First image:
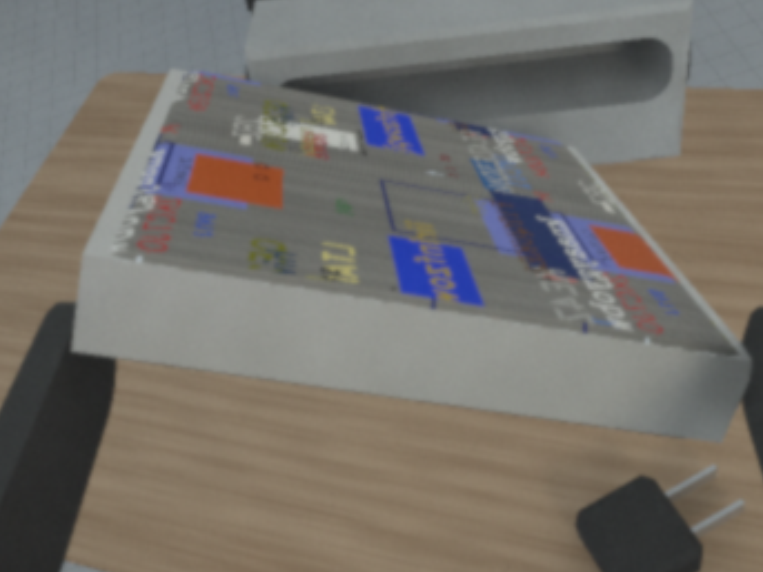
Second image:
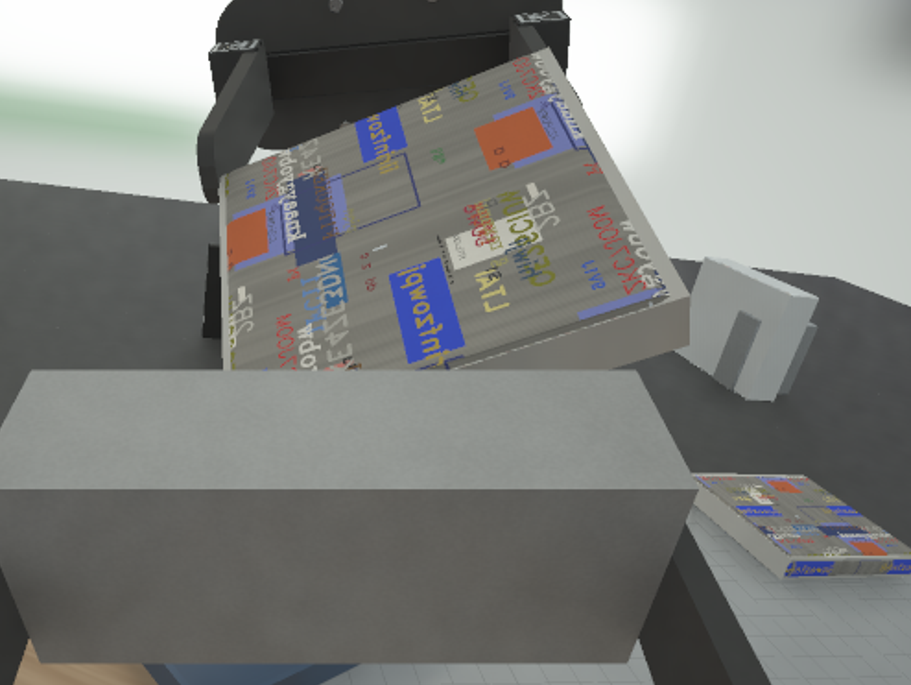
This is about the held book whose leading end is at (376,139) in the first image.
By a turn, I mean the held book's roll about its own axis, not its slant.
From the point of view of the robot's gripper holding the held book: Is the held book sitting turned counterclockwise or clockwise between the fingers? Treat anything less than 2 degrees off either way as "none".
clockwise
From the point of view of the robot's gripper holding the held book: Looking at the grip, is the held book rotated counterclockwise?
no
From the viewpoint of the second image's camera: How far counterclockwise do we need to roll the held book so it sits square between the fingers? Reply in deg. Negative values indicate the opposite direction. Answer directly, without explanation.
-13.7
